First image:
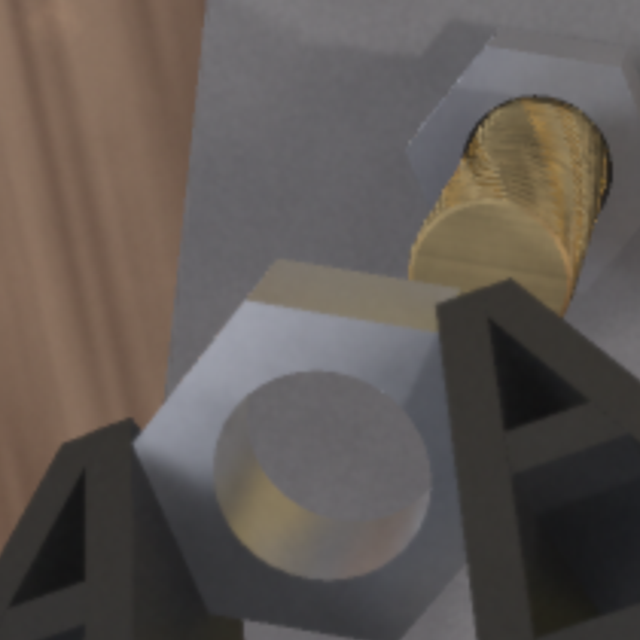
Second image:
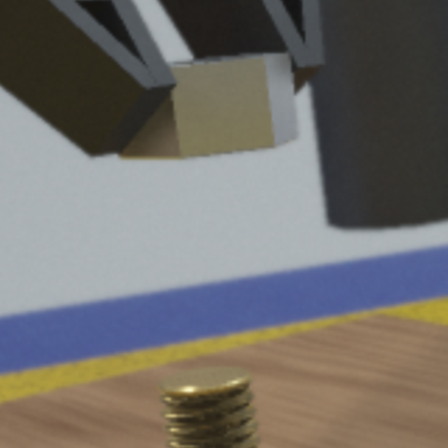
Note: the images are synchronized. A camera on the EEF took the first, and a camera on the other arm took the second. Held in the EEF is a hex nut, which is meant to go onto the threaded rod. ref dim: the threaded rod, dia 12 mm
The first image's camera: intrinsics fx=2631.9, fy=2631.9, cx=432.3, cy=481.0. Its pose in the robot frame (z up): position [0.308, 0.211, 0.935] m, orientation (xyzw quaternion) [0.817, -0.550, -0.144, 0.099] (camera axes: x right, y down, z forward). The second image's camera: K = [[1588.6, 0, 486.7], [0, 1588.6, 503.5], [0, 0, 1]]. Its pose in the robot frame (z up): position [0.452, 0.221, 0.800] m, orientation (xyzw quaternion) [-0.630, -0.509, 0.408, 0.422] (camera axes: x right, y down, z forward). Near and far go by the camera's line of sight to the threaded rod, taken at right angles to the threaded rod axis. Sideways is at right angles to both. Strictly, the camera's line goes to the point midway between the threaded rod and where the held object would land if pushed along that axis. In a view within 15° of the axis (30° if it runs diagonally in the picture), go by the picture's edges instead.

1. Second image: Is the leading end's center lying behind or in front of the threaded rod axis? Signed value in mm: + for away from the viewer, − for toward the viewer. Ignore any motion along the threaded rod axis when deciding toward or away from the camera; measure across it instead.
4.0
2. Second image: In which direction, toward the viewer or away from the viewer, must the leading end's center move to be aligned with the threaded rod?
toward
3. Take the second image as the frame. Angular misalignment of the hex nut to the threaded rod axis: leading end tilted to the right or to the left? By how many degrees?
0.0°
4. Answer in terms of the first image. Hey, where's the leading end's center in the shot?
x=349, y=423
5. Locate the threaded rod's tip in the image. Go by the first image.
x=489, y=280
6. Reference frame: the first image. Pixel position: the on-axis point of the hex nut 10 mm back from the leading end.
x=322, y=475
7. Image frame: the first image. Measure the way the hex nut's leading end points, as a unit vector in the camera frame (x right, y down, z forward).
[0.13, -0.32, 0.94]
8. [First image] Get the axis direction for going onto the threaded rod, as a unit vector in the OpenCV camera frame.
[0.13, -0.32, 0.94]
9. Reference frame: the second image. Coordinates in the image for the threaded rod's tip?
x=204, y=377
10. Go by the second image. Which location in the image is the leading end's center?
x=210, y=148
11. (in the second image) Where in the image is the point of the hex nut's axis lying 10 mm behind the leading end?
x=199, y=63
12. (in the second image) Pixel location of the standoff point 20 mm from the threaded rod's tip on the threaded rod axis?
x=180, y=213
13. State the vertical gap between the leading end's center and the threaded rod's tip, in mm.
26.8
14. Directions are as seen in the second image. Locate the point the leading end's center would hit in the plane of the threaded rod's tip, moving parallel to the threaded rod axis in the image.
x=240, y=365
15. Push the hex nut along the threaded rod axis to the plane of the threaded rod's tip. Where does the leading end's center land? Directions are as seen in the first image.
x=408, y=309
